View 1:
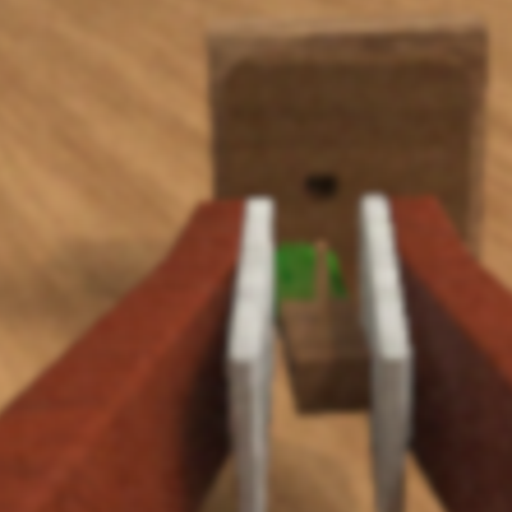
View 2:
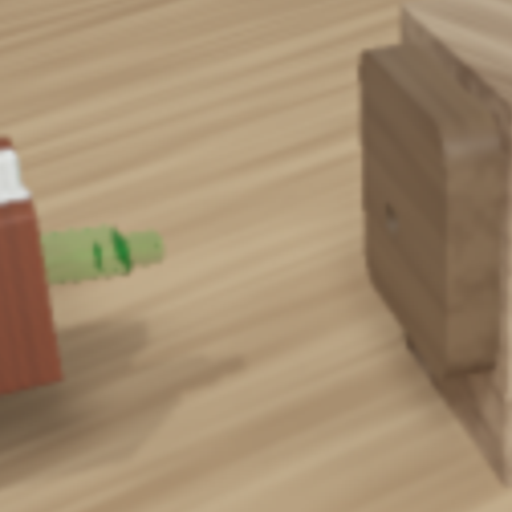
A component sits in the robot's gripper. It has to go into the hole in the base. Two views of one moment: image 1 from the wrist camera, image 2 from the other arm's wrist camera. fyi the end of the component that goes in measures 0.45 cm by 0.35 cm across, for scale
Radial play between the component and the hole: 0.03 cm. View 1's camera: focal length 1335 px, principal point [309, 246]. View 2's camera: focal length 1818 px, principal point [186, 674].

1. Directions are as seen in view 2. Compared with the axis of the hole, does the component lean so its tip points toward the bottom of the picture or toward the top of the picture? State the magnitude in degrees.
Down, 2°
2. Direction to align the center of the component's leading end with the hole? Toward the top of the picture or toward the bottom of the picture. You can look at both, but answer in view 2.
Down
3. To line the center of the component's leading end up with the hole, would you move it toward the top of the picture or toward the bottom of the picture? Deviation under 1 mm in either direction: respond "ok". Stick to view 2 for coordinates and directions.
Down
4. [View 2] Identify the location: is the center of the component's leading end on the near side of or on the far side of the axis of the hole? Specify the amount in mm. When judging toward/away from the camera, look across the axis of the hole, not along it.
Far side, 3.4 mm
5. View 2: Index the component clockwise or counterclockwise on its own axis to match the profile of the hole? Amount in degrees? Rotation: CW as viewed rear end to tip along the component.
Can't tell exactly from this view: probably between 13° clockwise and 23° counterclockwise. A closer look or another angle would help.
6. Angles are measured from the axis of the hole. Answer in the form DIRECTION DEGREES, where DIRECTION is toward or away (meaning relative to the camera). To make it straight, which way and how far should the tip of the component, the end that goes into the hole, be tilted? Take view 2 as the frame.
toward 7
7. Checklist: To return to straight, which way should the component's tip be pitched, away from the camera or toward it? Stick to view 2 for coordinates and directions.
The tip should be pitched 7° toward the camera.
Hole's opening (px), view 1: [322, 184]
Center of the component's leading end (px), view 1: [294, 254]
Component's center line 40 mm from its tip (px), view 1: [331, 373]
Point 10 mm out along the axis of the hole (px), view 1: [322, 207]
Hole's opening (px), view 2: [392, 221]
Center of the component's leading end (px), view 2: [159, 244]
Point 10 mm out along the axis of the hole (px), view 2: [312, 233]
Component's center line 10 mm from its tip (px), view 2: [79, 255]
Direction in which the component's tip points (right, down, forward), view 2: [0.96, -0.18, 0.23]
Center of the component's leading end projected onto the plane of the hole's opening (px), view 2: [383, 209]
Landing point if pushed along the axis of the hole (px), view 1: [296, 184]
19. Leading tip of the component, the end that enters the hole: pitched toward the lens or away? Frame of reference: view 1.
Away
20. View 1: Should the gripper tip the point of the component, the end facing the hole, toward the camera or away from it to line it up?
Toward the camera
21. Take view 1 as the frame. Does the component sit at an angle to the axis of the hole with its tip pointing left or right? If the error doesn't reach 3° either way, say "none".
Left
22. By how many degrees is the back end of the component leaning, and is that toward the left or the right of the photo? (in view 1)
6°, toward the right.
